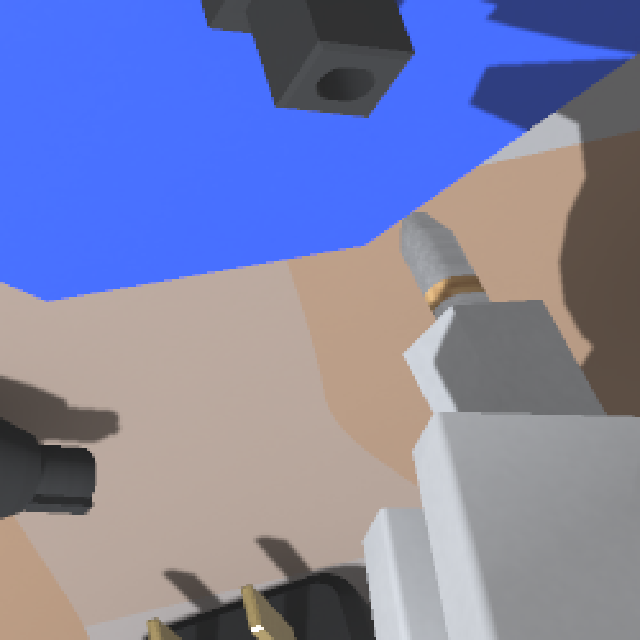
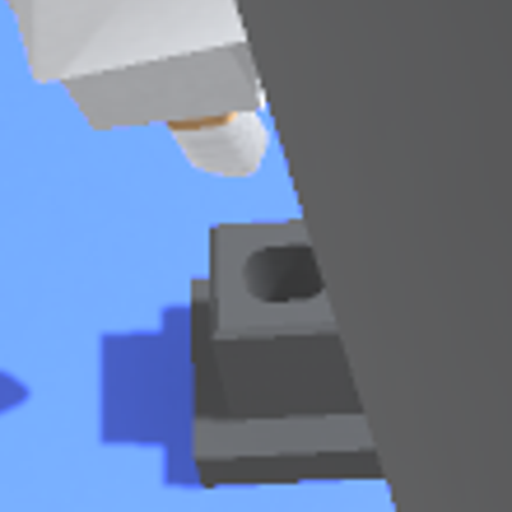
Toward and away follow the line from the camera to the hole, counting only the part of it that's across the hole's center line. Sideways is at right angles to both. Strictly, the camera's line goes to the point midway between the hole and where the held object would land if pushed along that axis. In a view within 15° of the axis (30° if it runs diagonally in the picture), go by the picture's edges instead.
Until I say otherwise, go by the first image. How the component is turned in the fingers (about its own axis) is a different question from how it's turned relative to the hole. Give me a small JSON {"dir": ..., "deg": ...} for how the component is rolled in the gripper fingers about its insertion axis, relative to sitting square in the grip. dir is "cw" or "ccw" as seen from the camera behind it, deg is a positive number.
{"dir": "cw", "deg": 16}
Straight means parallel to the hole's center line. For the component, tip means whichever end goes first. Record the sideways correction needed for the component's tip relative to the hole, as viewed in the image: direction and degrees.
Right, 7°
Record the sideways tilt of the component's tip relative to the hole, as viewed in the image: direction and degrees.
Left, 7°
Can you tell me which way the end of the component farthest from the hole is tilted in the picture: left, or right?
Right
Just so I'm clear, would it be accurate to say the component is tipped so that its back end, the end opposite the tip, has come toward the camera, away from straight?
No
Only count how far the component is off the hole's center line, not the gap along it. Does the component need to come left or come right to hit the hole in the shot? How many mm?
Left, 1 mm
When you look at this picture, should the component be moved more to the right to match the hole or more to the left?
left
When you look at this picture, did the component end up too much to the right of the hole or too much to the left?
right
